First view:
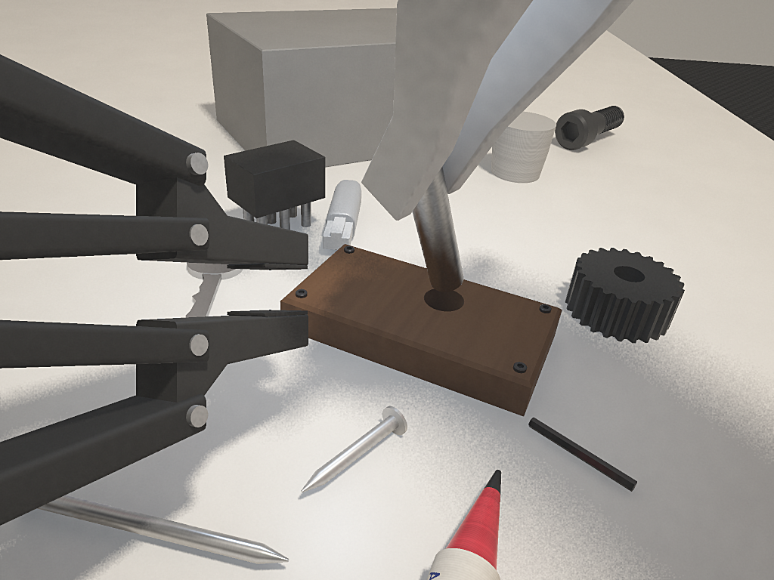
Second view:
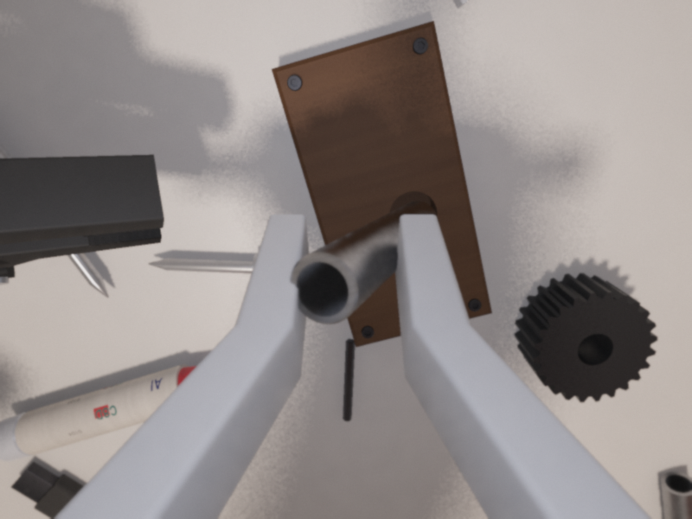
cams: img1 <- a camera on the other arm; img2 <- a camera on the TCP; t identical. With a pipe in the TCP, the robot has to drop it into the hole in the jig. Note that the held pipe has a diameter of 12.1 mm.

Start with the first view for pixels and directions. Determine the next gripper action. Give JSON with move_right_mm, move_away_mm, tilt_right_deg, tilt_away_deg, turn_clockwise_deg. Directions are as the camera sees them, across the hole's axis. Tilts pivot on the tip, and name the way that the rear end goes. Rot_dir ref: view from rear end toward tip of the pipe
{"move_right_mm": 0.0, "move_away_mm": 0.0, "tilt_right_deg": 14, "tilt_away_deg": 17, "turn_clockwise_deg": 0}
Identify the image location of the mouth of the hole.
(444, 299)
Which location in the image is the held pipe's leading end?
(446, 279)
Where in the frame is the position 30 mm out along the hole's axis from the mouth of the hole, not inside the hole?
(454, 227)
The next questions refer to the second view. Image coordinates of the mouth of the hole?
(413, 215)
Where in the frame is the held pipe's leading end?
(417, 221)
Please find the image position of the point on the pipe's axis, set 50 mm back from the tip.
(358, 263)
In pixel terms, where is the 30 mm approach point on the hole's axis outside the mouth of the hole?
(430, 241)
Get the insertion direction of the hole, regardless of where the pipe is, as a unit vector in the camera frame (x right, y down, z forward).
[-0.01, -0.30, 0.95]
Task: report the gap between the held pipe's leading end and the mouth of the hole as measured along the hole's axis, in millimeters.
9 mm
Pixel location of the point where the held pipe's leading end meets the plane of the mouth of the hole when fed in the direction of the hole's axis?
(413, 215)
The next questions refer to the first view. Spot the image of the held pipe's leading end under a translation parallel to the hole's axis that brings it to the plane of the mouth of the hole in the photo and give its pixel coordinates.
(443, 299)
